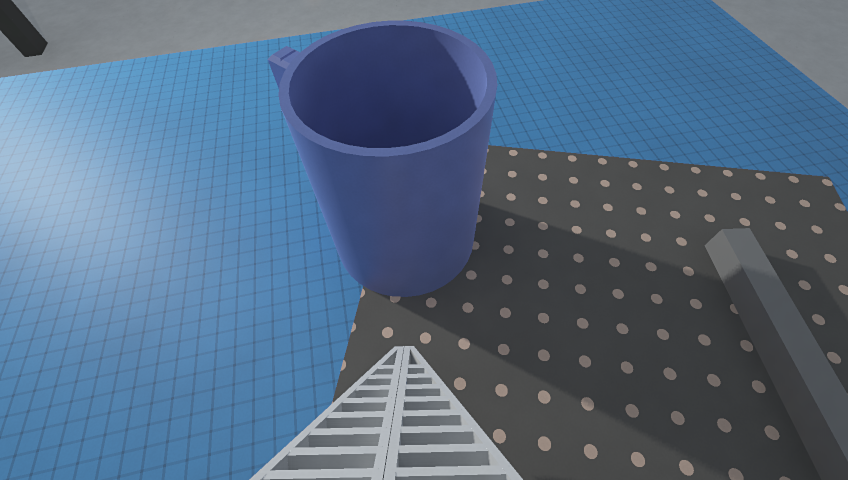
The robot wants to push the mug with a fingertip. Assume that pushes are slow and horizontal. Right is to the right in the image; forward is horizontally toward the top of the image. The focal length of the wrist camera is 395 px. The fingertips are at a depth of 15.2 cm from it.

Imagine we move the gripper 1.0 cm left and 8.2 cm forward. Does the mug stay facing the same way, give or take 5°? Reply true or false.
true

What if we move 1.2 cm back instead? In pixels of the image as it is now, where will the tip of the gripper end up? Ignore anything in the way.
(403, 393)

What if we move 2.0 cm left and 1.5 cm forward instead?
(357, 322)

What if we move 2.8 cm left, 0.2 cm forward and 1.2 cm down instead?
(339, 364)

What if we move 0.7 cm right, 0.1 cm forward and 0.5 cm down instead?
(422, 361)
